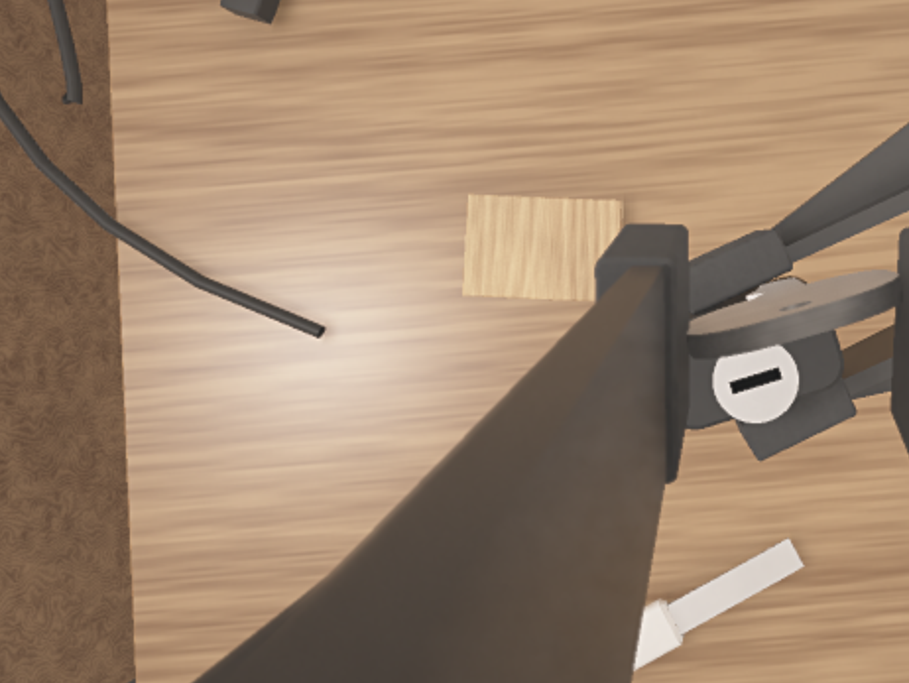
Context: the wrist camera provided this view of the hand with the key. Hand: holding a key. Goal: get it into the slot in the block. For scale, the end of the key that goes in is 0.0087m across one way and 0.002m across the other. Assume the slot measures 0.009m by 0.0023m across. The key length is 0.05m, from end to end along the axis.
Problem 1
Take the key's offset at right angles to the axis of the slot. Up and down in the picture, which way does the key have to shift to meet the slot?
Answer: Down
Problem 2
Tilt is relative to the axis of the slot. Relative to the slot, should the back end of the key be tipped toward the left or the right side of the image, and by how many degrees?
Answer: Toward the left side, 2 degrees
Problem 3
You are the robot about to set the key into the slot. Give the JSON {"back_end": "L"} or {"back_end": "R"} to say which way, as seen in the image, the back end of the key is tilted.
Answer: {"back_end": "R"}
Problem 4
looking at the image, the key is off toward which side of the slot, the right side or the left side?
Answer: the right side
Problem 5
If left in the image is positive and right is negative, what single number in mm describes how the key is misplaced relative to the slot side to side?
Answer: -2 mm
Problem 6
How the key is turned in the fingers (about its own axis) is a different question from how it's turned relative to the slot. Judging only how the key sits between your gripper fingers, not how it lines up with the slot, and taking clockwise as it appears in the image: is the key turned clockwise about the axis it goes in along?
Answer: No
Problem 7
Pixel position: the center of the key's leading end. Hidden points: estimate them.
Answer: x=768, y=289
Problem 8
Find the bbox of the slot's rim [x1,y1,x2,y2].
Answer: [728, 366, 782, 394]
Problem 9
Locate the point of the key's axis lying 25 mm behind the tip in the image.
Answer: x=782, y=302
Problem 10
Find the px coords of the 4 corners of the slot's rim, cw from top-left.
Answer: x=728, y=382, x=778, y=366, x=782, y=379, x=732, y=394
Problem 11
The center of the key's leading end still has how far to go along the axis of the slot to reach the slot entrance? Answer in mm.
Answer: Can't tell exactly when looking along the axis: roughly 0 to 13 mm. A side view would settle it.
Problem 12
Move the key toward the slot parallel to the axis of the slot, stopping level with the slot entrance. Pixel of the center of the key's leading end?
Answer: x=767, y=287
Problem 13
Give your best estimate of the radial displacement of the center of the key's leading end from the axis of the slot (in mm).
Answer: 16
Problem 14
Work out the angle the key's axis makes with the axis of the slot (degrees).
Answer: 2
